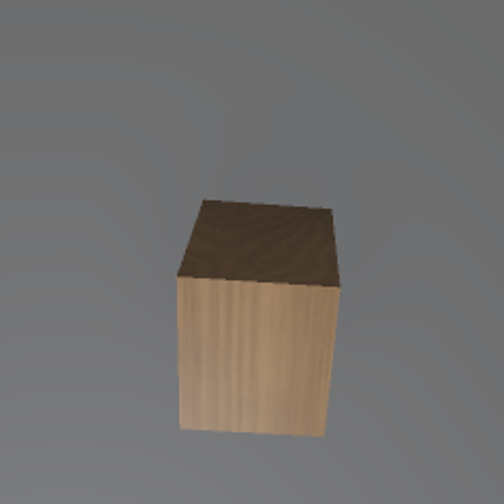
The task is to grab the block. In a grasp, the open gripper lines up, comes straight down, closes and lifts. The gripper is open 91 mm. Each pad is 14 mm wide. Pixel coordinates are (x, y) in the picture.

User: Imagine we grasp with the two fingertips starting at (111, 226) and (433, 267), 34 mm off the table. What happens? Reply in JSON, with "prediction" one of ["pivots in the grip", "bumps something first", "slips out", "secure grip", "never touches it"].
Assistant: {"prediction": "secure grip"}
